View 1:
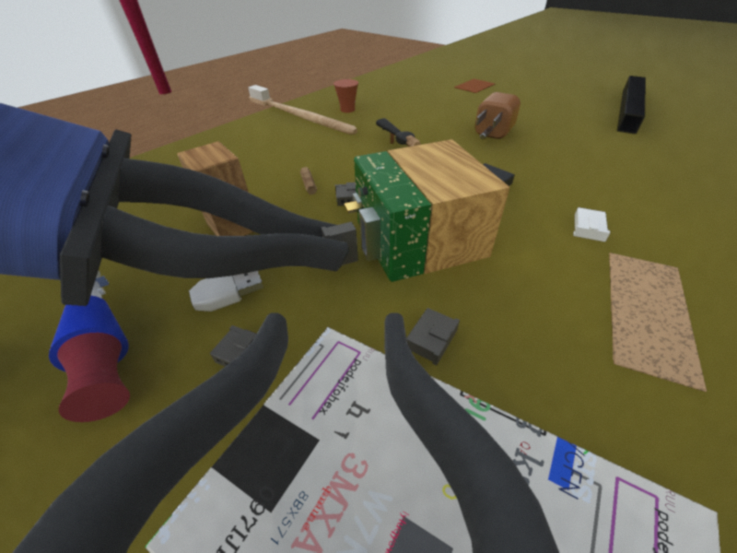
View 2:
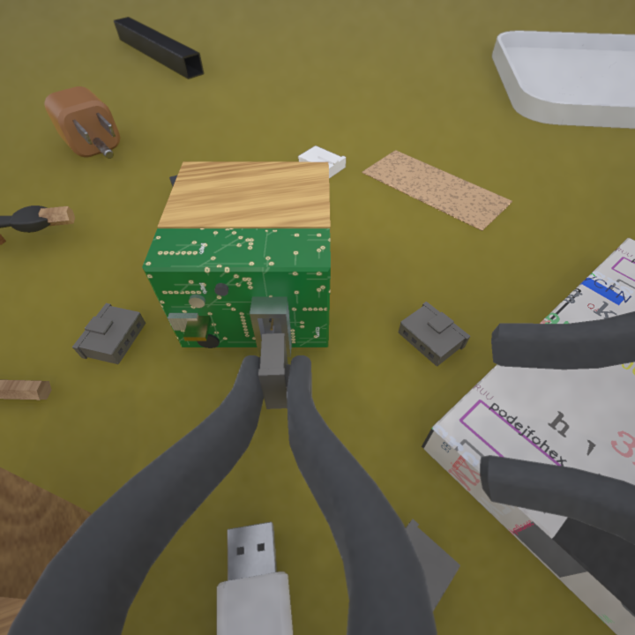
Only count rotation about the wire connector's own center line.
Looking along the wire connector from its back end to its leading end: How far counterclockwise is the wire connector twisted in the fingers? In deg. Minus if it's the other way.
0
